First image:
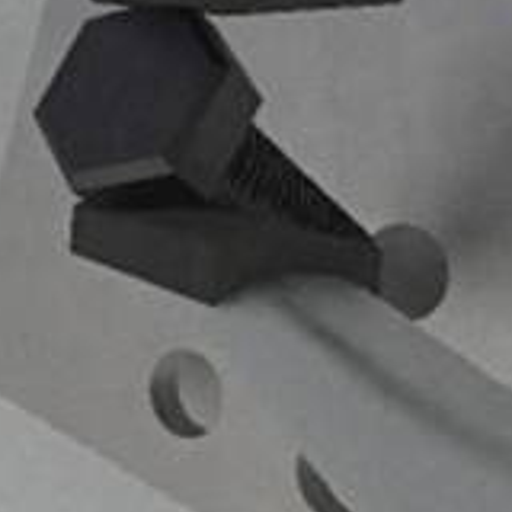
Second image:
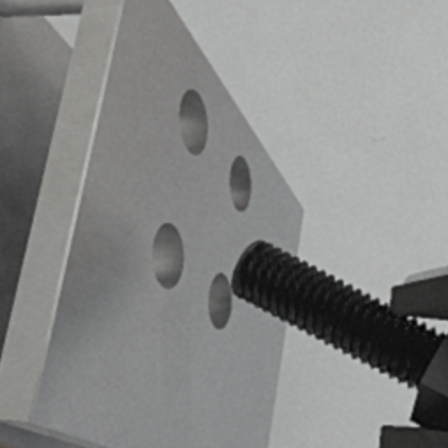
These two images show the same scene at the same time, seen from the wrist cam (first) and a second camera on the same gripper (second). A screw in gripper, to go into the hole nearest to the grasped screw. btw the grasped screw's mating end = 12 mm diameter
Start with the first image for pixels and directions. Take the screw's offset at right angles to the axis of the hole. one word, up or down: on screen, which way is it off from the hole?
up

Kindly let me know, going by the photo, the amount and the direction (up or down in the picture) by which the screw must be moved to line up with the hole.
Down, 1.6 mm

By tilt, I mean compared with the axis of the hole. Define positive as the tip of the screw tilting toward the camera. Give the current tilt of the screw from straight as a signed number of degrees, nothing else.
-6.6

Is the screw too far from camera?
Yes

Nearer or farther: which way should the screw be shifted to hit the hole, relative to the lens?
Nearer

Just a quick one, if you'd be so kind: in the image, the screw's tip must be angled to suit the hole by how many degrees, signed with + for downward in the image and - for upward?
-22.5°
